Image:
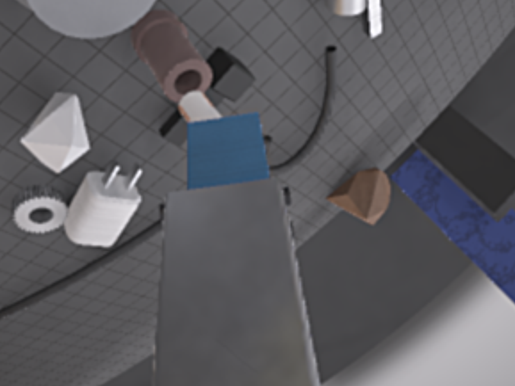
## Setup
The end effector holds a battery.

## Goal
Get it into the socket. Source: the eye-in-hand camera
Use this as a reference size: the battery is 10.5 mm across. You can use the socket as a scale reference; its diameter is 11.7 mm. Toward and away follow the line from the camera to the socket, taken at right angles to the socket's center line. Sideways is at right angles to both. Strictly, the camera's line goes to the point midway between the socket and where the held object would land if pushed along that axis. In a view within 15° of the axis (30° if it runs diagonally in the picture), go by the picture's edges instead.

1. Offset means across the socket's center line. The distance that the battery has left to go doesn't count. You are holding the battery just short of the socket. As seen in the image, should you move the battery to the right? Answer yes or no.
Yes
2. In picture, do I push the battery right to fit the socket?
Yes
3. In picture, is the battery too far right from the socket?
No
